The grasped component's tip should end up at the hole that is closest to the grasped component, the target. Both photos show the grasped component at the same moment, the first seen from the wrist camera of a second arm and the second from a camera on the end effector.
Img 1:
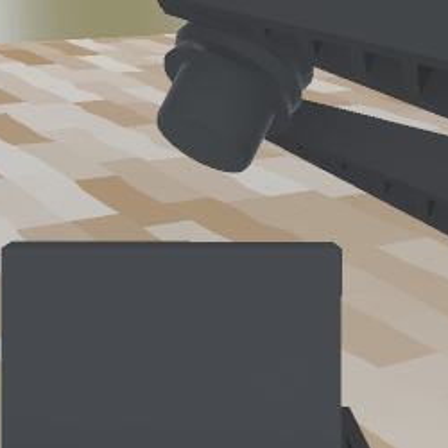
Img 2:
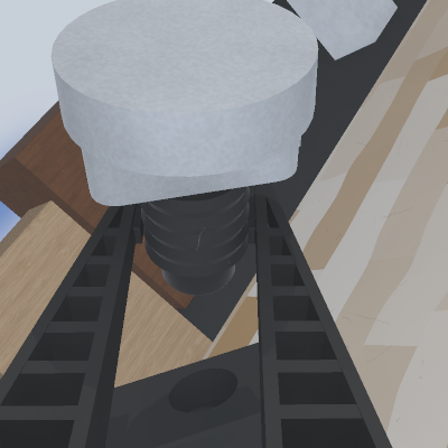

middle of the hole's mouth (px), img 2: x=203, y=389
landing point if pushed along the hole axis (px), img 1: x=201, y=330

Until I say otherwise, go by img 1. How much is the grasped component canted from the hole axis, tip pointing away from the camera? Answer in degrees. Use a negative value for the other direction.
-7

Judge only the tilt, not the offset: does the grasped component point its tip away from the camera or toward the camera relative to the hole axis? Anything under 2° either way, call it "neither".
toward
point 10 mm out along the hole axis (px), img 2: x=191, y=349
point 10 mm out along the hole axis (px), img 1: x=205, y=253
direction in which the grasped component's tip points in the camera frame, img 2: [-0.01, 0.76, 0.65]
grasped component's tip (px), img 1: x=201, y=144
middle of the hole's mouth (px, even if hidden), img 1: x=204, y=325

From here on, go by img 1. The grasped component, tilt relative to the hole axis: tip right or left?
left

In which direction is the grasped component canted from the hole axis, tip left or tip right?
left
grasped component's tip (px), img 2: x=198, y=268
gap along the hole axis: 27 mm
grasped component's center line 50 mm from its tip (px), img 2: x=186, y=42

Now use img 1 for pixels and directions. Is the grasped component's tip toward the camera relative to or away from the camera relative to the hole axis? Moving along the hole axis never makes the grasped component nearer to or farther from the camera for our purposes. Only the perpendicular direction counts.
away
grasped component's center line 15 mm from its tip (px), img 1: x=245, y=55
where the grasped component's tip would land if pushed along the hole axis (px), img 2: x=228, y=378
